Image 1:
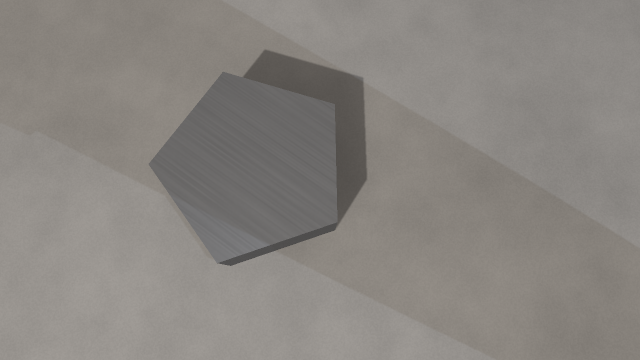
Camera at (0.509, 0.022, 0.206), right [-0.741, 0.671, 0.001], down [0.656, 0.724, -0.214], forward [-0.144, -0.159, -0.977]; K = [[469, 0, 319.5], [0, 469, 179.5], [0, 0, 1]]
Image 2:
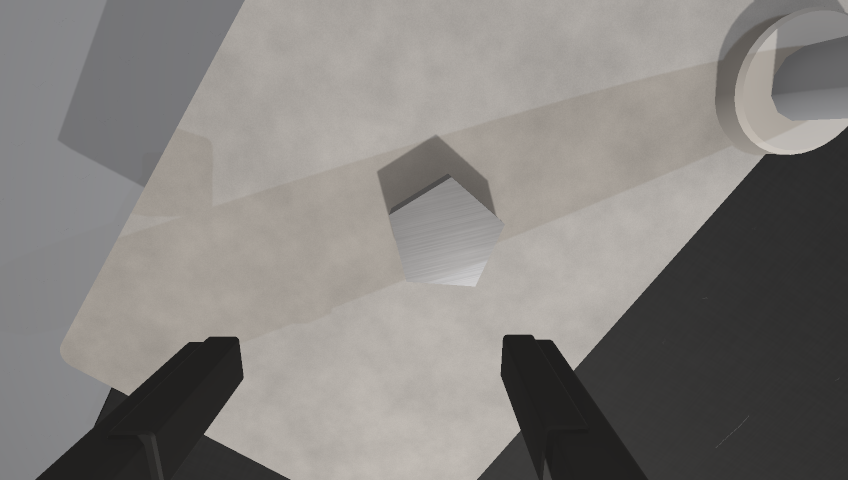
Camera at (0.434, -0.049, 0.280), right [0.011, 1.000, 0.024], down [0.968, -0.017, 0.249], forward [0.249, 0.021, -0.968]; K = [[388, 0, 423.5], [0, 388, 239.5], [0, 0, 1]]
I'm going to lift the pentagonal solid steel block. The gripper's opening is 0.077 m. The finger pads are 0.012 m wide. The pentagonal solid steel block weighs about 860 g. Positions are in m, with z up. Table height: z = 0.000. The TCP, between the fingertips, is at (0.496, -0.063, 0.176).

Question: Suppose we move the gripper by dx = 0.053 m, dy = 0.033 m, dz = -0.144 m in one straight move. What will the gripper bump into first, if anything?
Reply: Nothing

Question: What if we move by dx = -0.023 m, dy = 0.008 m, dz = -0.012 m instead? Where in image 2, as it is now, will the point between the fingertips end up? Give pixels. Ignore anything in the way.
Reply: (399, 271)

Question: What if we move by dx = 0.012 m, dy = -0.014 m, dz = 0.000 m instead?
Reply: (329, 393)

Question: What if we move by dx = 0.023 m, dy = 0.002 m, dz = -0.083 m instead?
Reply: (395, 309)

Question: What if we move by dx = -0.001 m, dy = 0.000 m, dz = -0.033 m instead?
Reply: (381, 308)

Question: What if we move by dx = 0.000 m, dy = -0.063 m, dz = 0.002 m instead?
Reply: (154, 365)

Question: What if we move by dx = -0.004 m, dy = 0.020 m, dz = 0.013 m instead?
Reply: (441, 368)

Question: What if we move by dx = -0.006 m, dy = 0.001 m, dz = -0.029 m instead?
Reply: (383, 300)
